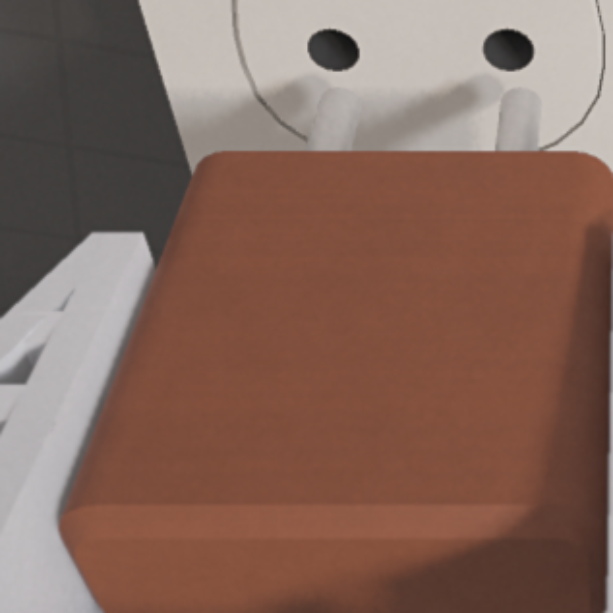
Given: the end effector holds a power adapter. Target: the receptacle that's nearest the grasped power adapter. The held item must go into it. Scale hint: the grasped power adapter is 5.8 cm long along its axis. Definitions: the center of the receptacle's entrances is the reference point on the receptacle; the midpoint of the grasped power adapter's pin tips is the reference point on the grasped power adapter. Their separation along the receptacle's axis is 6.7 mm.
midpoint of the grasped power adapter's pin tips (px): (431, 101)
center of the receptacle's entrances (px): (421, 50)
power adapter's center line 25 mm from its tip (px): (400, 268)
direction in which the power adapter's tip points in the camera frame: [0.00, -0.68, 0.73]
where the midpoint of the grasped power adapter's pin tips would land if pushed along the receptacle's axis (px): (438, 63)
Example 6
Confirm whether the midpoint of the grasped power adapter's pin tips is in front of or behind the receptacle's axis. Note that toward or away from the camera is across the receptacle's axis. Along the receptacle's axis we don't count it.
behind
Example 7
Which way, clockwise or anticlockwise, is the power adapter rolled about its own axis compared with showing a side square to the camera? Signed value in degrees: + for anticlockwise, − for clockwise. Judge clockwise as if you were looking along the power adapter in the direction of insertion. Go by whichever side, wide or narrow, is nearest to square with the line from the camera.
14
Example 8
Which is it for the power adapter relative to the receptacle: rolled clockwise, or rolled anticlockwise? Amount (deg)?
0 degrees
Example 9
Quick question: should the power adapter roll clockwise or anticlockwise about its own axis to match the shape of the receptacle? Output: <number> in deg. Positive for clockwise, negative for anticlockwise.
0
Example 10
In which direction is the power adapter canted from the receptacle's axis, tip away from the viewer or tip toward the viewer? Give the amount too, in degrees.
0 degrees
